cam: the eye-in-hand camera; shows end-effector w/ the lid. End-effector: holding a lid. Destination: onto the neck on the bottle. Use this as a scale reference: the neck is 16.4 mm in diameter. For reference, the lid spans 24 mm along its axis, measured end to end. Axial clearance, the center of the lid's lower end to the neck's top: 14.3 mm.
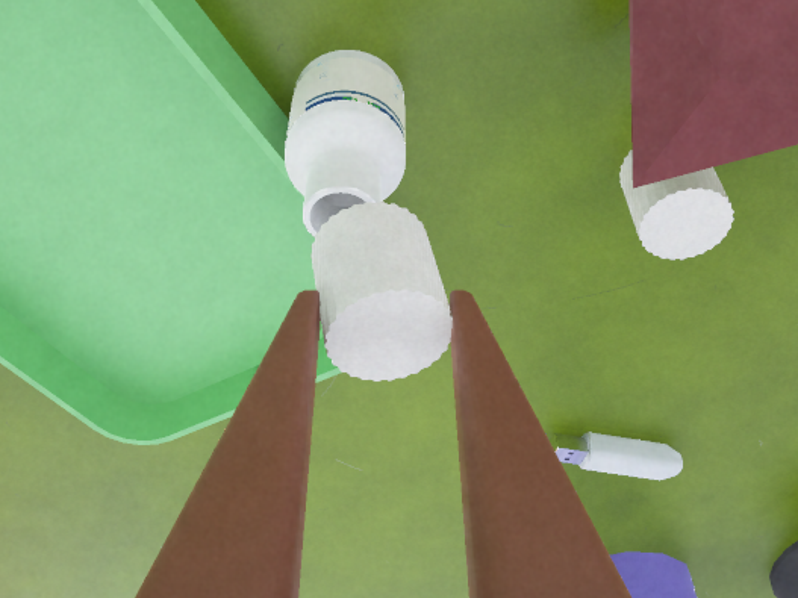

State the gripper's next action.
Tilt the lid's rear end 9.4° to the left, pivoting on its leading end. Shift the lid 6 mm to the left and 4 mm further from the camera. Then push it straight on.
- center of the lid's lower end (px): [369, 248]
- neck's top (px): [341, 218]
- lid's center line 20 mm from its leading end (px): [386, 321]
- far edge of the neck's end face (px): [340, 247]
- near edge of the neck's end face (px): [342, 186]
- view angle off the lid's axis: 41.3°
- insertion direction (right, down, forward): [0.00, -0.70, 0.72]
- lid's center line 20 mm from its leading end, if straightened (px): [367, 323]
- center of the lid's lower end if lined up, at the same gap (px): [338, 263]
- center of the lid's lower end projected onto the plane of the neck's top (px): [370, 203]
